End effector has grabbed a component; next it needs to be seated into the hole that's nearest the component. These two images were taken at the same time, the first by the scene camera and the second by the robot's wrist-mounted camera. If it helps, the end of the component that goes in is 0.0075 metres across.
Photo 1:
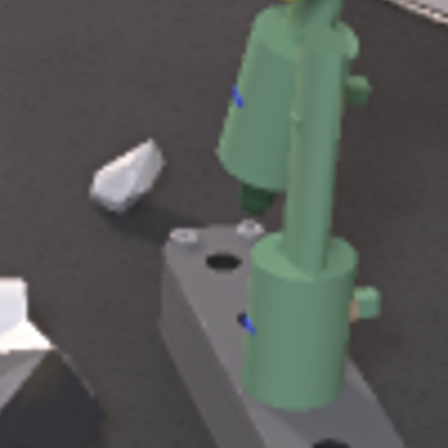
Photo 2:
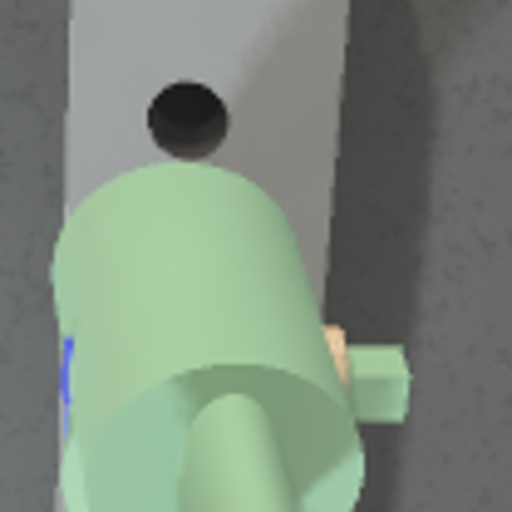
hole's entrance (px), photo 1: [256, 319]
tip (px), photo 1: [252, 207]
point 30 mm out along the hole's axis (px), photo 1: [266, 189]
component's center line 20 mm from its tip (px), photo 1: [278, 124]
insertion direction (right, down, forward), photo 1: [0.01, 0.79, 0.61]
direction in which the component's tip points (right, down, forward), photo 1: [-0.16, 0.67, 0.72]
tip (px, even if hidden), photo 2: [160, 200]
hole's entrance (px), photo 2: [188, 121]
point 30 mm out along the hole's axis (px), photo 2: [189, 221]
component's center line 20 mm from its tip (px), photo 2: [190, 327]
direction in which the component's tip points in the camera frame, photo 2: [-0.26, -0.63, 0.73]
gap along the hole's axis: 26 mm
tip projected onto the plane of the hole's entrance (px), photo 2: [162, 114]
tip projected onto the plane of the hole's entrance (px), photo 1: [244, 320]

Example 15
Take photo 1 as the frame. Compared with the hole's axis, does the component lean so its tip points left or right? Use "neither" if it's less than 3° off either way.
left

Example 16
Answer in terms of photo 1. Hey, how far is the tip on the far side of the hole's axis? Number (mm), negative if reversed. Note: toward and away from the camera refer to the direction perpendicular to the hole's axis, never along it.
0

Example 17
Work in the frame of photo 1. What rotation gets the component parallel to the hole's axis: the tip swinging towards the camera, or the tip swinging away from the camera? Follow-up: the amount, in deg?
8° towards

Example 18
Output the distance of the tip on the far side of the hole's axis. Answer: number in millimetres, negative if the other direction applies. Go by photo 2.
-1
